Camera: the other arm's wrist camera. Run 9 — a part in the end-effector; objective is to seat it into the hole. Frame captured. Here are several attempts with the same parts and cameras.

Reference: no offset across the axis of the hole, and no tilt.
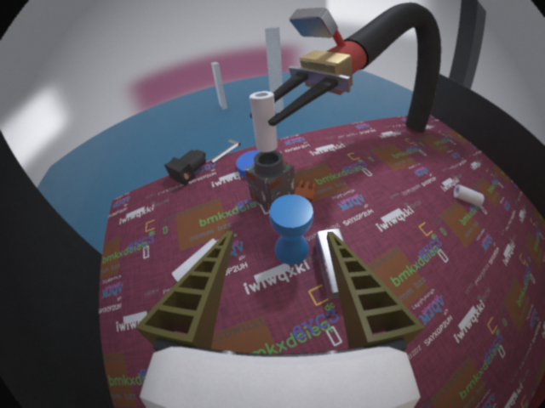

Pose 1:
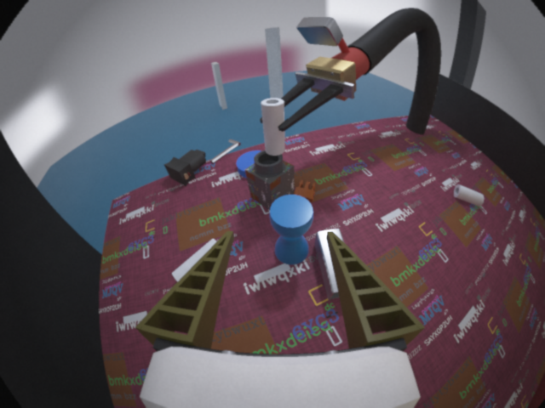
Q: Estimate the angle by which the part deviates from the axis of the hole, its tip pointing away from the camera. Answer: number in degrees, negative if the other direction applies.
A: 1

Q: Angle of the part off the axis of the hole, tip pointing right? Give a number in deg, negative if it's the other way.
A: -1

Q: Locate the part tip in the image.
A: [275, 149]

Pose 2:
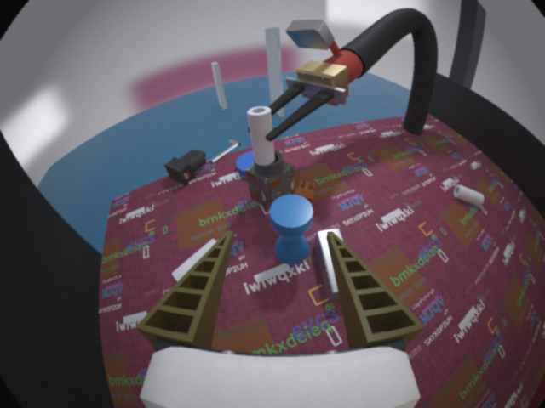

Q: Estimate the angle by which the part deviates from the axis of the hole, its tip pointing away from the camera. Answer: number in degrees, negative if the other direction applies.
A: 0

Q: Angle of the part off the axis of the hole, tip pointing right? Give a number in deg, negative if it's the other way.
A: 0

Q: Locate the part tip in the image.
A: [264, 159]
